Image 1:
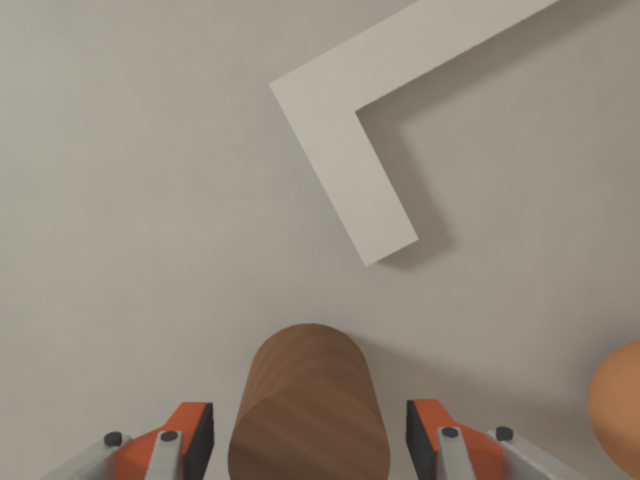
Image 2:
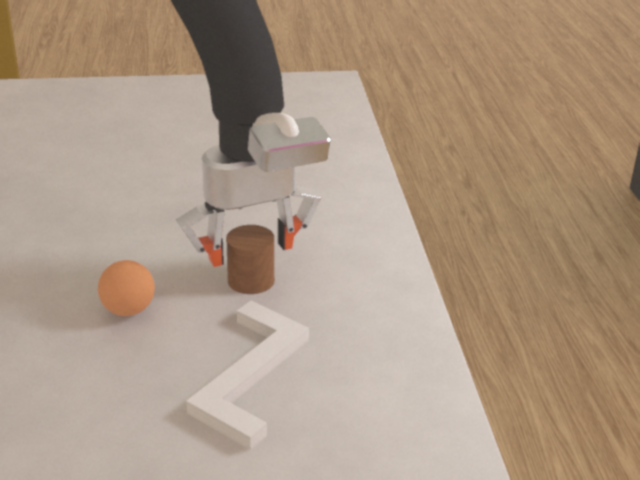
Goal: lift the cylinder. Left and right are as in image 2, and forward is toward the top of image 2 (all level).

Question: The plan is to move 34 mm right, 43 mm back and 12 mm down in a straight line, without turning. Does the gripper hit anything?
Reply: No.
